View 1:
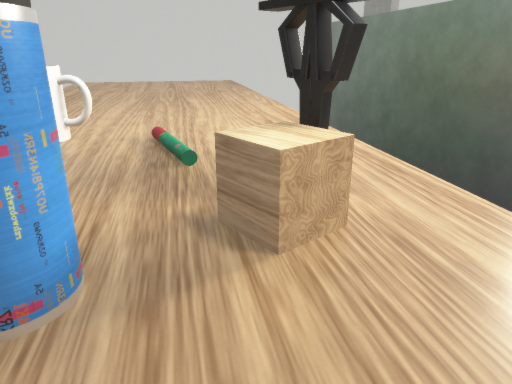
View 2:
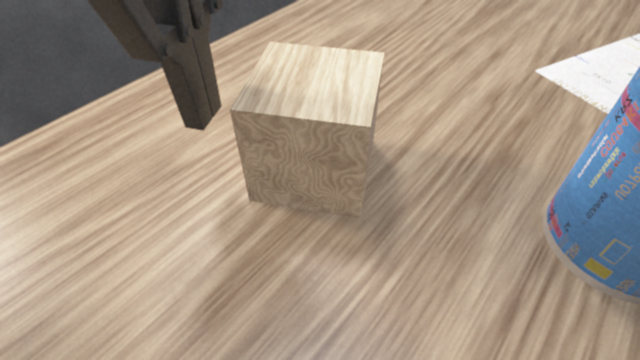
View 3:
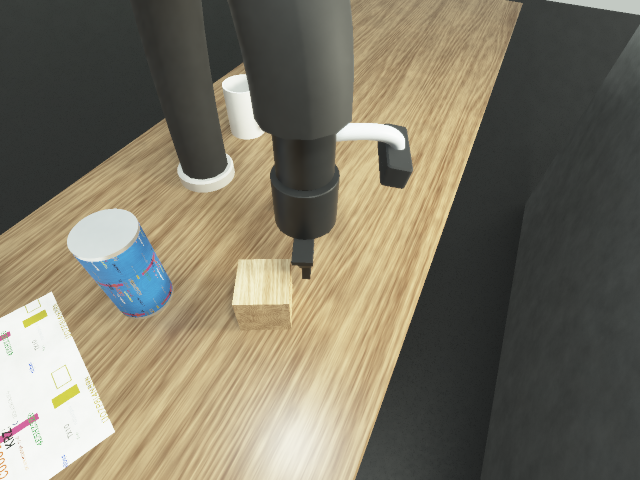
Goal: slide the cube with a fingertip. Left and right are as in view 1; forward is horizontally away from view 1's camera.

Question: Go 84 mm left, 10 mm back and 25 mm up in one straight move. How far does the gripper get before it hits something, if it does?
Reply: About 18 mm
